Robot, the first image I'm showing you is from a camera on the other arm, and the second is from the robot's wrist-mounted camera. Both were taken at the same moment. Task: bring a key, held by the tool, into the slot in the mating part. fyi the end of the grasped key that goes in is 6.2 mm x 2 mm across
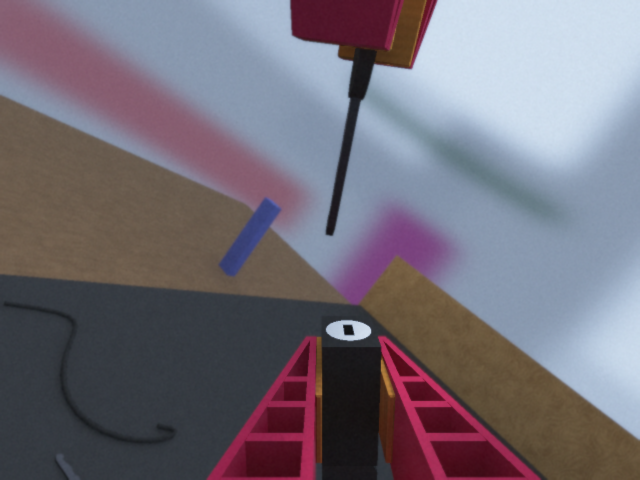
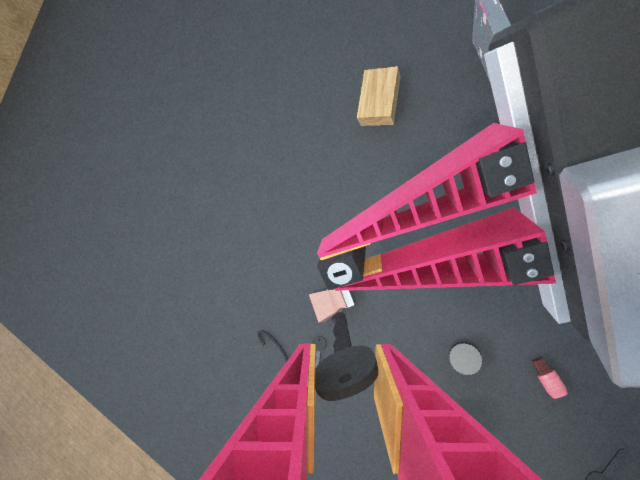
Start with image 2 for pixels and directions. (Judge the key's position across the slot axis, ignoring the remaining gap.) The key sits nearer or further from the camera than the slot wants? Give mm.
Further, 4.5 mm.

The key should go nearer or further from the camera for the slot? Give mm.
Nearer, 4.5 mm.

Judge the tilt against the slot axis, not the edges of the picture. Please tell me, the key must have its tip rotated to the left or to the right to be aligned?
To the right.

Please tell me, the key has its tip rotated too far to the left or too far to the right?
Too far to the left.

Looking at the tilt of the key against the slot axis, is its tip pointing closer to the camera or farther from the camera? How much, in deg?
16 deg farther

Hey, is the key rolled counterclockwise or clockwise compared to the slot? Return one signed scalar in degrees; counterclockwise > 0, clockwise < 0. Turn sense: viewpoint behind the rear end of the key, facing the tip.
0

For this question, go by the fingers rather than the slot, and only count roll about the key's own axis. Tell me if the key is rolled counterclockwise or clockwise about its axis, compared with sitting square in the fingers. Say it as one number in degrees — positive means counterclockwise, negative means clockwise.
23

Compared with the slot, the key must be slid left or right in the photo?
Left

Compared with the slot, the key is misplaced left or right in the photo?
Right
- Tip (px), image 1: [329, 234]
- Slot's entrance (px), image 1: [348, 329]
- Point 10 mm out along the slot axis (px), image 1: [349, 294]
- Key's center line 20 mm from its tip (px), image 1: [344, 156]
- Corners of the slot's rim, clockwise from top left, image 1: [342, 324], [352, 324], [354, 335], [344, 335]
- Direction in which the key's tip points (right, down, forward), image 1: [-0.16, 0.90, 0.41]
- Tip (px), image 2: [337, 314]
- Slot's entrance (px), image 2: [339, 273]
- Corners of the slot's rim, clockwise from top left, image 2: [332, 273], [345, 269], [347, 274], [334, 277]
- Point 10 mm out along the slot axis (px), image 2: [337, 284]
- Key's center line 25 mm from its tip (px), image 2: [341, 343]
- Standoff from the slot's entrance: 26.4 mm
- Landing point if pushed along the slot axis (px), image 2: [344, 282]
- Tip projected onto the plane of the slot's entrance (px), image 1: [328, 330]

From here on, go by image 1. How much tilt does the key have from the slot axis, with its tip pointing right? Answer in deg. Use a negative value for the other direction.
-10

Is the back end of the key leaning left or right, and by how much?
Right, 10°
